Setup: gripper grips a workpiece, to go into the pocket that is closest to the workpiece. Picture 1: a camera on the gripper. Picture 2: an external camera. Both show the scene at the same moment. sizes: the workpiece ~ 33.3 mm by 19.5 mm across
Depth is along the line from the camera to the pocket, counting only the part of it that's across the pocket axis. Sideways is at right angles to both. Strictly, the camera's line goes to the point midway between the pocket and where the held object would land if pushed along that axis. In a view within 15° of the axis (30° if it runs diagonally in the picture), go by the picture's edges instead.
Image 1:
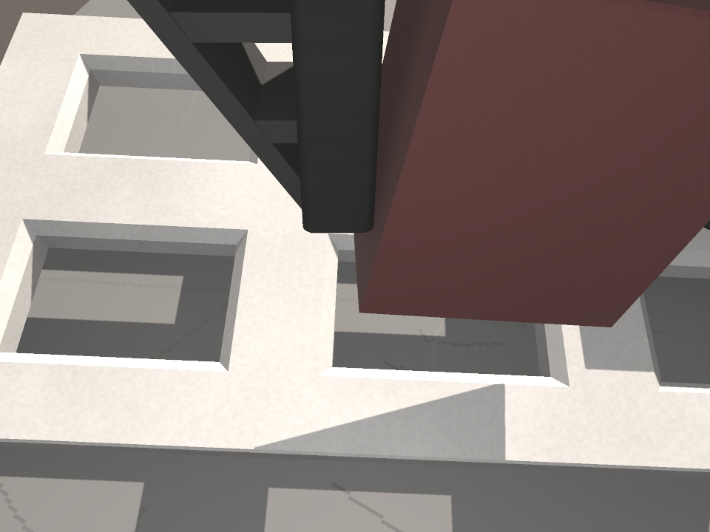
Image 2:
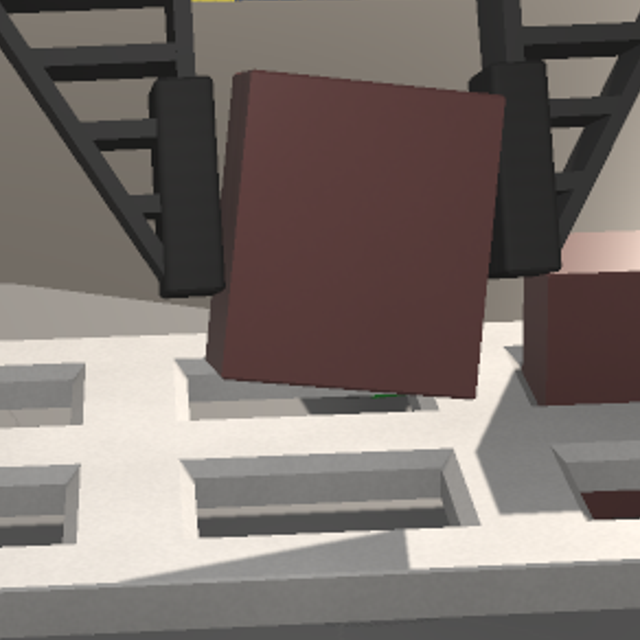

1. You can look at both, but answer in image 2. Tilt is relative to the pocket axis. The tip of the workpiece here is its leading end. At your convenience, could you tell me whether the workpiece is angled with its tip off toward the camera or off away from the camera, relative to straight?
Toward
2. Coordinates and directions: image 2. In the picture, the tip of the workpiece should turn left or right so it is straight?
right
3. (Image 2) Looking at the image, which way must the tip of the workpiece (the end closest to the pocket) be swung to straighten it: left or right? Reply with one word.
right
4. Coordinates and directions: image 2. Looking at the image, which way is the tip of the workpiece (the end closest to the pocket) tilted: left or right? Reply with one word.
left
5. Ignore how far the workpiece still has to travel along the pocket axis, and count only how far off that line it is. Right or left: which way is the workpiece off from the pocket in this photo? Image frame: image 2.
It's off to the right.
